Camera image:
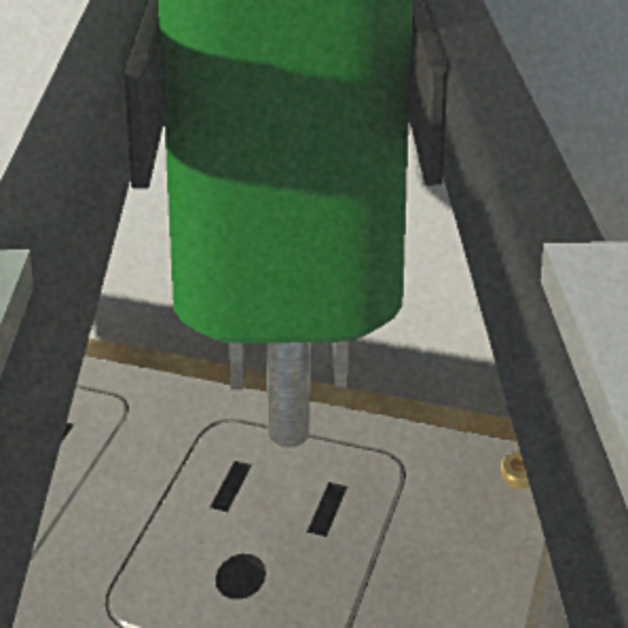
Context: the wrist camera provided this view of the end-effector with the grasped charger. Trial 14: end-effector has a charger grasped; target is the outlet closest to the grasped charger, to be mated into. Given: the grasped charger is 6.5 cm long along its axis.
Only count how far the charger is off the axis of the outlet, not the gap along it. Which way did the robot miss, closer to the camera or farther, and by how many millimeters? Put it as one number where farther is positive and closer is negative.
+8.9 mm
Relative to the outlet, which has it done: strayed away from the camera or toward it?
away
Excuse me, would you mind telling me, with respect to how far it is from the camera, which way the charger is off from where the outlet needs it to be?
Too far from the camera
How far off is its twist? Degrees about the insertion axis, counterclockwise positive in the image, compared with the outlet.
+23
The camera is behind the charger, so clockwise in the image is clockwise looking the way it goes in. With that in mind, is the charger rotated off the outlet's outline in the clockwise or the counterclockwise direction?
It's rotated off in the counterclockwise direction.
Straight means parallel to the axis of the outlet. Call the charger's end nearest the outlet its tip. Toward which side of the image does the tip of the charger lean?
Left
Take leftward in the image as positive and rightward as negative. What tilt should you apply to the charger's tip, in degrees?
-8°
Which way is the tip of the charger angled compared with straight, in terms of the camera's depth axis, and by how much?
Toward the camera, 4°
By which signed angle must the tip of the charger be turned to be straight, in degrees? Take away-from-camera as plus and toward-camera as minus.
+4°
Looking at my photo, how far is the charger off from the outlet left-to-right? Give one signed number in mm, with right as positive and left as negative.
+6.1 mm
